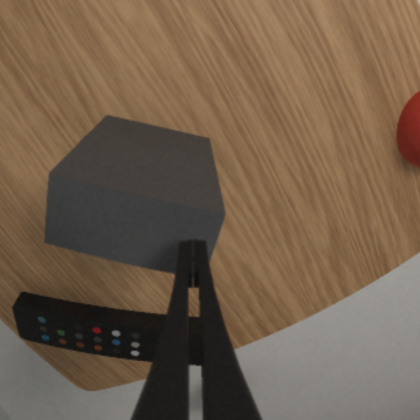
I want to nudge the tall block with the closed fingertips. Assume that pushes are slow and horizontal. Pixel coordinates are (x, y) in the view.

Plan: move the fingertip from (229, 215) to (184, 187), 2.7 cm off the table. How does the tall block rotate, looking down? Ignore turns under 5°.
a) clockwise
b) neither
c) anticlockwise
b
